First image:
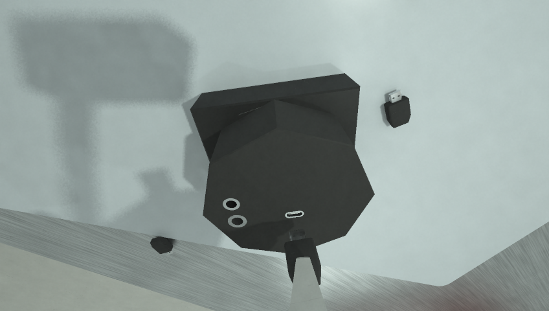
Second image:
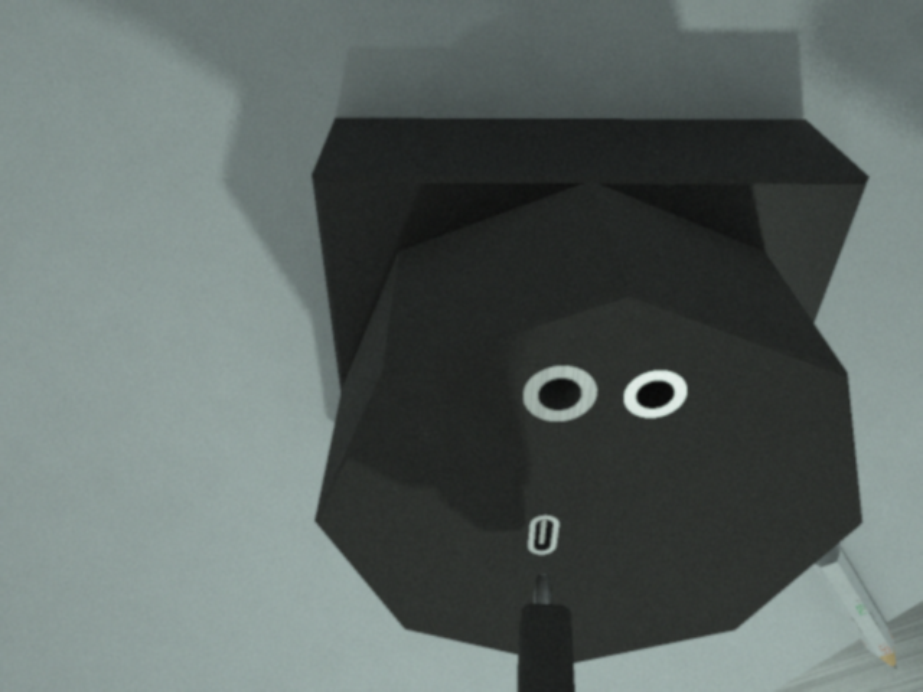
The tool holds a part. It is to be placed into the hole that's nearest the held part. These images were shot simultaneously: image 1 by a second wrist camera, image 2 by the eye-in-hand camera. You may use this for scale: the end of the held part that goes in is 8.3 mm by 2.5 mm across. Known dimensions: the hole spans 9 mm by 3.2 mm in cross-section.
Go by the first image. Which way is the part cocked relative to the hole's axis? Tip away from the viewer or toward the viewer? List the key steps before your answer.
If it were straight, the part would be seen about 54° from end-on
It's seen about 58° from end-on
Its tail end leans 58 - 54 = 4° away from the viewer, so its tip points toward the viewer
Answer: toward
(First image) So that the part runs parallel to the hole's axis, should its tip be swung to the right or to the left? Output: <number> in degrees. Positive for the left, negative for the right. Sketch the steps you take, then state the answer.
Tip at [296, 231]
10 mm back along its center line: [300, 248]
If it were straight, that would be at [298, 248]
The difference has a component of 1.3 px to the right
At about 2.02 px/mm, that's 1.3 / 2.02 = 0.6 mm
Its tail end leans asin(0.6 / 10) = 3° that way, so its tip points to the left
Answer: -3
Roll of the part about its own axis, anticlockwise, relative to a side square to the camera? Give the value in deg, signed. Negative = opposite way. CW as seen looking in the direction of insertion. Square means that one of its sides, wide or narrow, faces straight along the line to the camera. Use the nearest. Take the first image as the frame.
-3
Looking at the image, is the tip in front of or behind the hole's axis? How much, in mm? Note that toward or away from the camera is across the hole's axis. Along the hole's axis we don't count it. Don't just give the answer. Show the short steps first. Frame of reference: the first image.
The first image: tip at [296, 231], hole at [294, 214]
The second image: tip at [542, 586], hole at [543, 535]
Let g be the gap along the axis, d the offset away from the first image's camera, and s the offset to the right in the first image
s ≈ -0.2 mm
In the first image it looks 8.7 mm out along the axis: 0.76 g + 0.65 d = 8.7
In the second image it looks -1.1 mm across the axis (right is positive): -0.99 d - 0.13 s = -1.1
Solving: g = 10.5 mm, d = 1.1 mm
Answer: 1.1 mm behind
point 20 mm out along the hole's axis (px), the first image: [298, 246]
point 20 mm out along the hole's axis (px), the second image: [555, 641]
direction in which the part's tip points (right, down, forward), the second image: [0.07, -0.65, 0.75]
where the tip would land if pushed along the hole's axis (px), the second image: [537, 534]
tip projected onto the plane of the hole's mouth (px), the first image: [294, 215]
